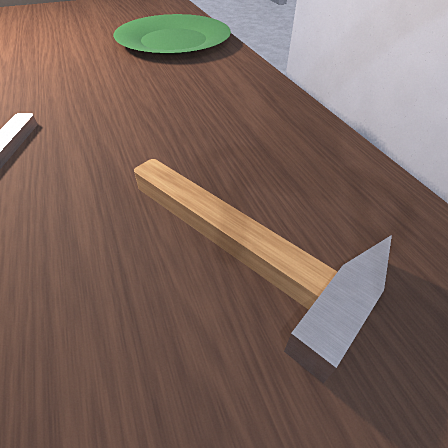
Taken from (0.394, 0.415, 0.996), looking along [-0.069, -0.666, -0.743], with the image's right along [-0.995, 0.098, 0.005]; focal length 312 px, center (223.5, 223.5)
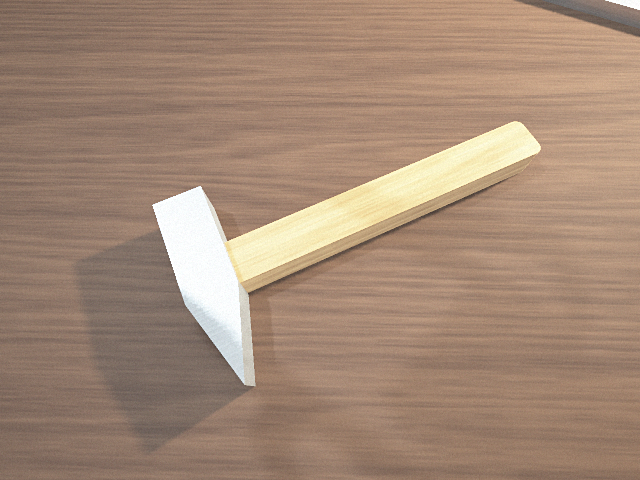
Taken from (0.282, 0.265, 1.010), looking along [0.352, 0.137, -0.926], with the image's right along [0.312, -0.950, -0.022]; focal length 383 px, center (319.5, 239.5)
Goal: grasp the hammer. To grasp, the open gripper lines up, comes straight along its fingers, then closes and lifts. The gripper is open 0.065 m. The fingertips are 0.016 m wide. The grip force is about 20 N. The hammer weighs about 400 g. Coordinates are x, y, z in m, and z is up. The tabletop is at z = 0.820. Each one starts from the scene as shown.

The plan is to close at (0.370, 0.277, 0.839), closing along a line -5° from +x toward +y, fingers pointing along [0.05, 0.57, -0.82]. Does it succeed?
No

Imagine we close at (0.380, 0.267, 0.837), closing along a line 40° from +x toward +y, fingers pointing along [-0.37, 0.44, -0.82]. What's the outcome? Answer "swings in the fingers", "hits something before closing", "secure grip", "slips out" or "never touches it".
swings in the fingers

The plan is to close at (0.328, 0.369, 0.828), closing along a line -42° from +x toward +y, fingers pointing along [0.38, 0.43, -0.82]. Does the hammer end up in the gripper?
Yes.

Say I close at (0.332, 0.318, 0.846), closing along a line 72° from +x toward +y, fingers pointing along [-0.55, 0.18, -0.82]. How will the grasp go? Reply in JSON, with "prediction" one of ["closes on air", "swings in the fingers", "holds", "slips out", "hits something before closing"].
{"prediction": "hits something before closing"}

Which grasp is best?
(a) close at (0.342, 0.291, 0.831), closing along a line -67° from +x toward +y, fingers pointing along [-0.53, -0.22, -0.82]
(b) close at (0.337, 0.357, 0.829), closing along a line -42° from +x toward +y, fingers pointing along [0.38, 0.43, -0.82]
(b)
